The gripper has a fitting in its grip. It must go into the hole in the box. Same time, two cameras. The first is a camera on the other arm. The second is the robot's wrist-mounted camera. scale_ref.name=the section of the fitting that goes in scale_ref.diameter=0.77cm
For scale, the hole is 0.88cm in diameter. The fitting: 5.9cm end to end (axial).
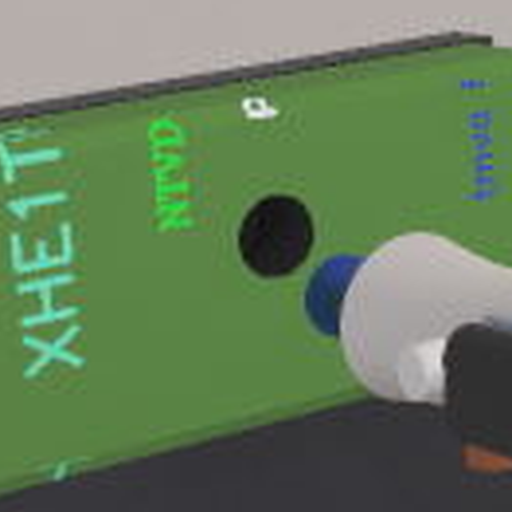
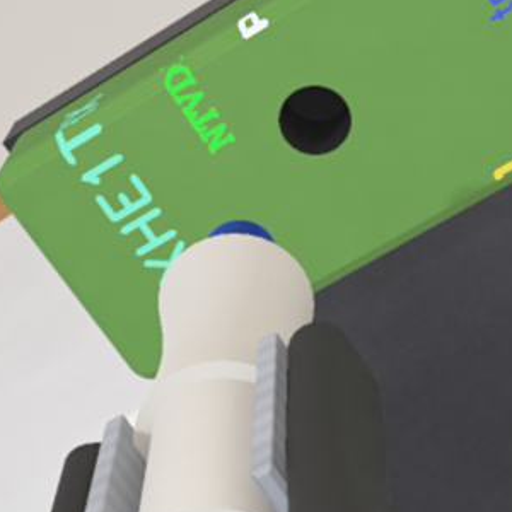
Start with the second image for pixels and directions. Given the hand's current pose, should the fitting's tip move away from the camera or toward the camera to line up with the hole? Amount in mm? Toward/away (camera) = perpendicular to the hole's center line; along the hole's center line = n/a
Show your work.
The second image: tip at (240, 252), hole at (315, 120)
The first image: tip at (339, 294), hole at (276, 236)
Let g be the gap along the axis, d the offset away from the second image's camera, and s the offset to the right in the second image
s ≈ -6.3 mm
In the second image it looks 14.4 mm out along the axis: 0.32 g + 0.94 d + 0.05 s = 14.4
In the first image it looks 7.2 mm out along the axis: 0.47 g - 0.23 d + 0.85 s = 7.2
Solving: g = 29.5 mm, d = 5.6 mm
=> 5.6 mm toward
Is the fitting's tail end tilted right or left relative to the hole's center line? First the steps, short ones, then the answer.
Tip at (240, 252)
30 mm back along its center line: (229, 387)
If it were straight, that would be at (216, 390)
The difference has a component of 12.8 px right
At about 11.42 px/mm, that's 12.8 / 11.42 = 1.1 mm
Its tail end leans asin(1.1 / 30) = 2° that way, so its tip points left
=> Right
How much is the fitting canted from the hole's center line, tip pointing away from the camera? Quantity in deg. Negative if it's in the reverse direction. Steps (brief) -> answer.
If it were straight, the fitting would be seen about 24° from end-on
It's seen about 23° from end-on
Its tail end leans 24 - 23 = 1° toward the camera, so its tip points away from the camera
=> 1
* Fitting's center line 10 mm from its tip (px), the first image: (395, 311)
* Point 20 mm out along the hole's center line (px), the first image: (369, 261)
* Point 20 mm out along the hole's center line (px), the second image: (309, 180)
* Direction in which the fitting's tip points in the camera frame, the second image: [-0.02, -0.45, 0.89]
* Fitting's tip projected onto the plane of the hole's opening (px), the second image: (257, 156)
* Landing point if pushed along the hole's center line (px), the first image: (203, 253)
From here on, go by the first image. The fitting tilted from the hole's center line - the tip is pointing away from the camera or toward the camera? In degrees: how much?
2° toward
